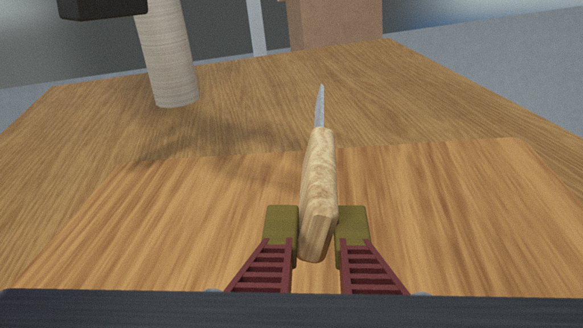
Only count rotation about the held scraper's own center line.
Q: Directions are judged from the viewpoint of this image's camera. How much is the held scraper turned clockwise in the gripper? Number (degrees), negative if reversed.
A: 14
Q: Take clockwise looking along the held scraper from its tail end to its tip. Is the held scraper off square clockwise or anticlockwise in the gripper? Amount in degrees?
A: 14° clockwise
